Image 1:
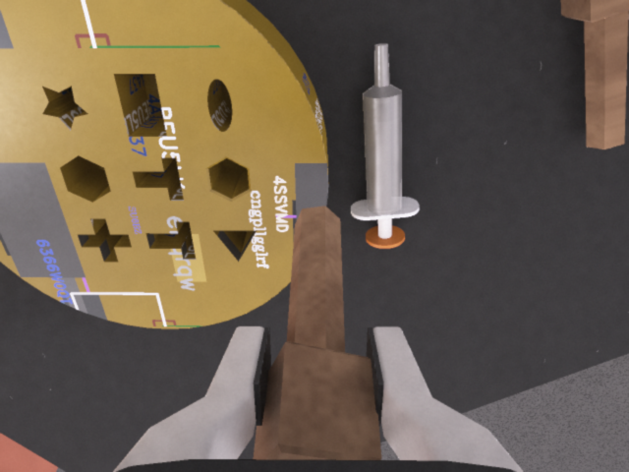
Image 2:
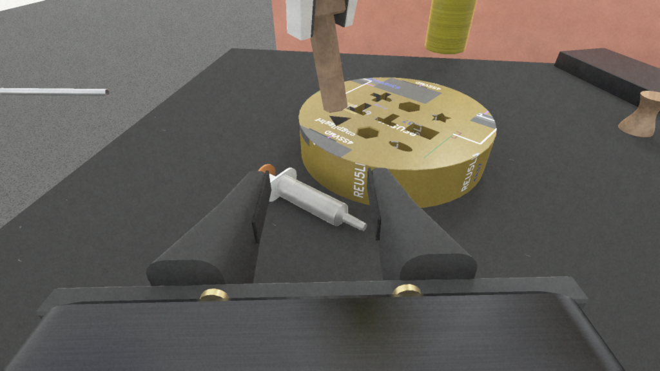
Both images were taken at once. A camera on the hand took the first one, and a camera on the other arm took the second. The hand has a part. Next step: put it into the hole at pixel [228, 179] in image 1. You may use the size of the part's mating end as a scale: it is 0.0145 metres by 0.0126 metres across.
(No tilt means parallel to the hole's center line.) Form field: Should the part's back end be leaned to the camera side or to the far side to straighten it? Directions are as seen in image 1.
The back end should be leaned 13.0° to the camera side.
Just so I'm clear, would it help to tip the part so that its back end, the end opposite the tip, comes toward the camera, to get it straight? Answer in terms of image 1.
Yes
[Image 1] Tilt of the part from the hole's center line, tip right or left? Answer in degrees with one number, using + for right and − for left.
-3.0
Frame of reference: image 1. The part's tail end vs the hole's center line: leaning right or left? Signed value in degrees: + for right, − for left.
3.0
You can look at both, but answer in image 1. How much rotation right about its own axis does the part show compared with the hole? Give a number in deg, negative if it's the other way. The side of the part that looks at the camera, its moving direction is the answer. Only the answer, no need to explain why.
19.8
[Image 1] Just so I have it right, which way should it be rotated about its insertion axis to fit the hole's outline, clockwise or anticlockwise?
Anticlockwise
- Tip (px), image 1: (317, 221)
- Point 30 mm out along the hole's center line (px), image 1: (211, 219)
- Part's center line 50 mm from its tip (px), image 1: (314, 368)
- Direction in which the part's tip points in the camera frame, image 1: [0.02, -0.71, 0.70]
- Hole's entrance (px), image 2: (367, 132)
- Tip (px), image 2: (335, 108)
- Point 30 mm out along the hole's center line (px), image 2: (370, 91)
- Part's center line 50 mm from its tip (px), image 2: (320, 16)
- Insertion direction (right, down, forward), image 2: [0.01, 0.78, 0.63]
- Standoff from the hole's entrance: 0.0301 m
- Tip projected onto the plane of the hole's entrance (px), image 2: (335, 151)
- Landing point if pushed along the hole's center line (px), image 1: (317, 181)
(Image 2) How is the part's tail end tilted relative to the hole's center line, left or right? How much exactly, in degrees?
Left, 10.2 degrees
